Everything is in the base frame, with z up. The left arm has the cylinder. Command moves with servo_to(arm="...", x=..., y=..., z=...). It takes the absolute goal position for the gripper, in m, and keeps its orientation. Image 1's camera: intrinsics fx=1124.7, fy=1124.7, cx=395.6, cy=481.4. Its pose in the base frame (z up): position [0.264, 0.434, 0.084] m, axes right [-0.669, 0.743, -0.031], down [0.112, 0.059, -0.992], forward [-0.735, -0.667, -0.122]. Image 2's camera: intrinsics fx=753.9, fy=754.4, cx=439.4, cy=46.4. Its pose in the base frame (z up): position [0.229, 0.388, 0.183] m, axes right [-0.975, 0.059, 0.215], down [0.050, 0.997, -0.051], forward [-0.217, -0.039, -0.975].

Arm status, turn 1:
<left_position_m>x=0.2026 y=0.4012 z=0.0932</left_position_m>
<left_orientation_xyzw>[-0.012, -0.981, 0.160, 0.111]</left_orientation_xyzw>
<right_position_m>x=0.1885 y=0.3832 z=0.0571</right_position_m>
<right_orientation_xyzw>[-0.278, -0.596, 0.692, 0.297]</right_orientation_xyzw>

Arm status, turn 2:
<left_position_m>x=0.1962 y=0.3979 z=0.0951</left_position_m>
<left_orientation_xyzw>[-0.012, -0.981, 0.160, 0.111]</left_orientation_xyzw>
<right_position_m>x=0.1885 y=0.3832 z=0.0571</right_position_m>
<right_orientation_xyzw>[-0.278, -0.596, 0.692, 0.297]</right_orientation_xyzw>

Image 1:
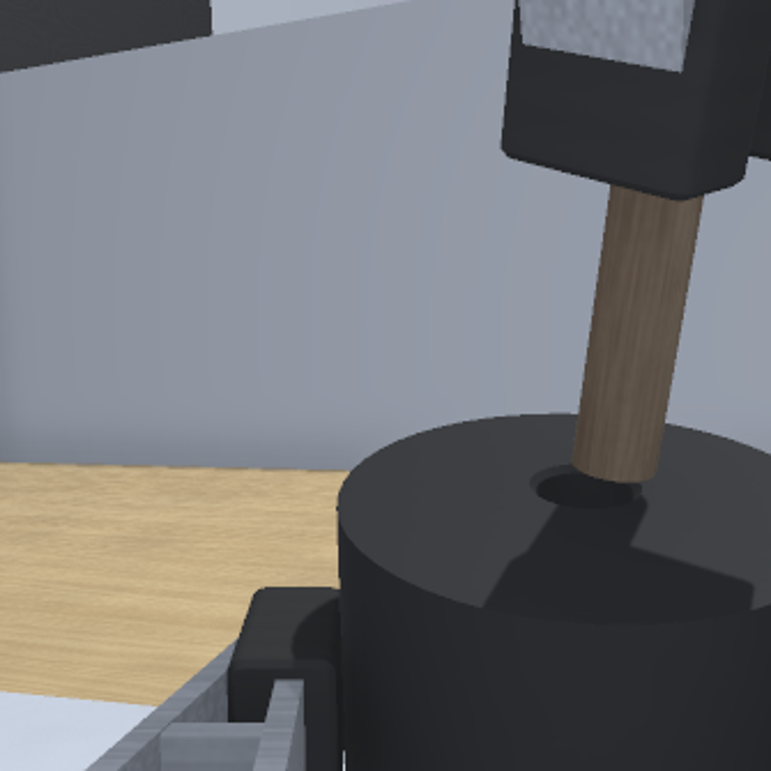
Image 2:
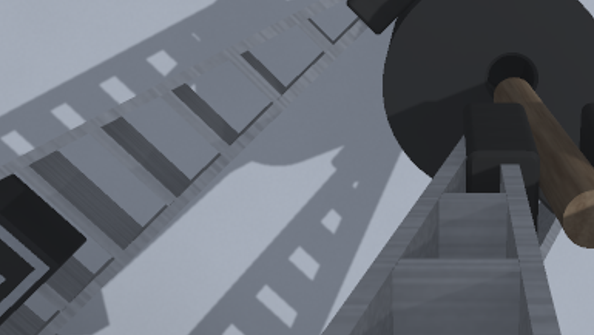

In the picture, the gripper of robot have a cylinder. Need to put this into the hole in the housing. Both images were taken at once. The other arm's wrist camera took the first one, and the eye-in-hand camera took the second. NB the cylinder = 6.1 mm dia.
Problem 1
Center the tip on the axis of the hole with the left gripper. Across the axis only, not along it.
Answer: servo_to(arm="left", x=0.1962, y=0.3956, z=0.0956)
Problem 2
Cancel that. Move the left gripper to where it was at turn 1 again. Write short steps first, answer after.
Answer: Now at x=0.1962 y=0.3979 z=0.0951
Move by x=0.0064 y=0.0033 z=-0.0019
x: 0.1962 + 0.0064 = 0.2026
y: 0.3979 + 0.0033 = 0.4012
z: 0.0951 - 0.0019 = 0.0932
=> servo_to(arm="left", x=0.2026, y=0.4012, z=0.0932)
